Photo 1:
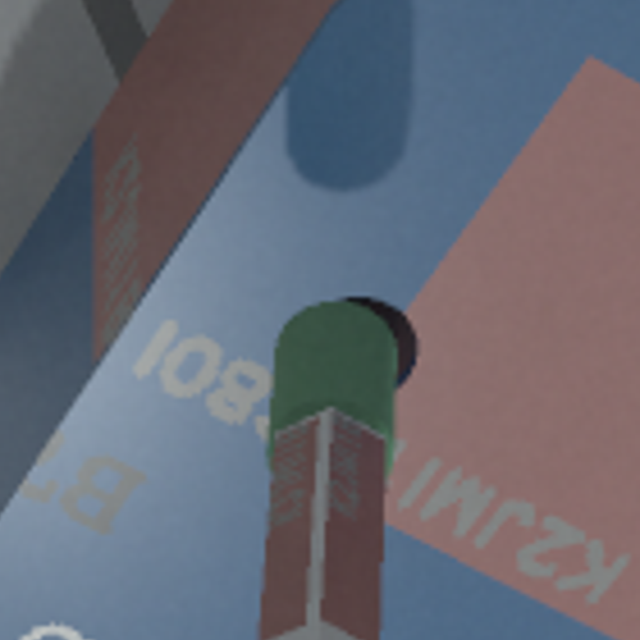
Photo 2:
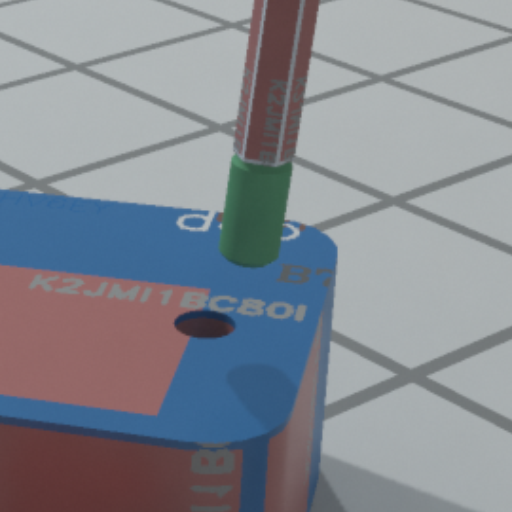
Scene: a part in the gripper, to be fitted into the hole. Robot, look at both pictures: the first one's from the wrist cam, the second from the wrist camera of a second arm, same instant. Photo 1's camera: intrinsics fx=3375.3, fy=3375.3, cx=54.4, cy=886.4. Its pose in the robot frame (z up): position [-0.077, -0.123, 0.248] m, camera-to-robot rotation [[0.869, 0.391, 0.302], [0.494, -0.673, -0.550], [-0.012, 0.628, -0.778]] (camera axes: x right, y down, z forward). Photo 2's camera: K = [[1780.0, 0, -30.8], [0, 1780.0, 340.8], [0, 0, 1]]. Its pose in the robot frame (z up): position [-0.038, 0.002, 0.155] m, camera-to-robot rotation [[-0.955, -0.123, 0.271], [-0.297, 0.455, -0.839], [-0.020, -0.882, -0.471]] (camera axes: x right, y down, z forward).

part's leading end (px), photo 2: x=247, y=258
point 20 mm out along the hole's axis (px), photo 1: x=374, y=504
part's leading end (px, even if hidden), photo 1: x=336, y=348
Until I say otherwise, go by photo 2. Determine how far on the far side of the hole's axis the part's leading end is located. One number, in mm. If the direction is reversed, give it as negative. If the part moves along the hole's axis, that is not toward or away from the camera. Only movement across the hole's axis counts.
-7
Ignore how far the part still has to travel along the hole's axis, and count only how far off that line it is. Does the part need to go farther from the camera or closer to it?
Farther from the camera, by 7 mm.
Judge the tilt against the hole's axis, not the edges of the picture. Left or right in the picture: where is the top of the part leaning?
Right
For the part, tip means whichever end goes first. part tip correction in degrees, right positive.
5
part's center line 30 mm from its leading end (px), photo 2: x=280, y=40
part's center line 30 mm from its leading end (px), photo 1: x=321, y=597
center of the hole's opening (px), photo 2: x=204, y=324
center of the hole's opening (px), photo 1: x=356, y=351
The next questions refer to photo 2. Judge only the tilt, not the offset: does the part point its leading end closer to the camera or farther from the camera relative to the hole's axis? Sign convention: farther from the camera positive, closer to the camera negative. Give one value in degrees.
-1
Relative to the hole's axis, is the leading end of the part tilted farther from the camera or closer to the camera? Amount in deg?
closer, 1 degree
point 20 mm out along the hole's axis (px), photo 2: x=211, y=192
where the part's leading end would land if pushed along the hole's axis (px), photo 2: x=242, y=348
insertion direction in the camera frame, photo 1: [0.01, -0.63, 0.78]
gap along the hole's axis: 14 mm
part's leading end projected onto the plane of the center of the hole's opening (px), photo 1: x=325, y=248
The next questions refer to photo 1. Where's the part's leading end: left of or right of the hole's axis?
left
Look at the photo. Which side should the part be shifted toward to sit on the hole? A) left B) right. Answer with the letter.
B
